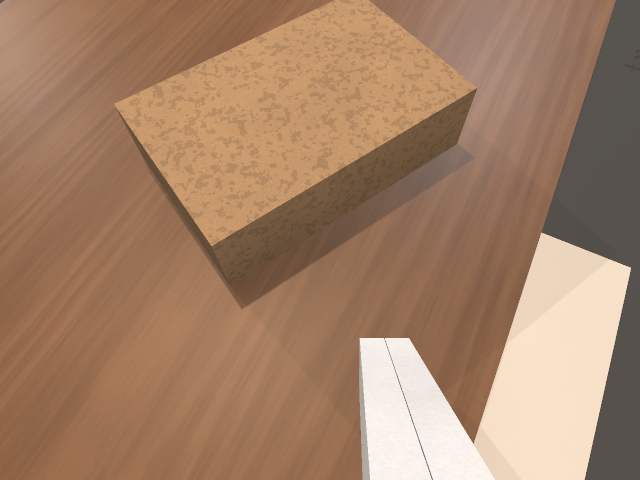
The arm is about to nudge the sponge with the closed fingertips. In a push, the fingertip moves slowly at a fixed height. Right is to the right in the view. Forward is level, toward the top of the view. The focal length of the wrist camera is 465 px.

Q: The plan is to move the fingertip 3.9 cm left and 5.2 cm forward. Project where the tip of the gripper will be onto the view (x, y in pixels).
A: [253, 198]

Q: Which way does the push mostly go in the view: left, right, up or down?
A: up

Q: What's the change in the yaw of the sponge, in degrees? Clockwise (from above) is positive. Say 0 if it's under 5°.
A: 20
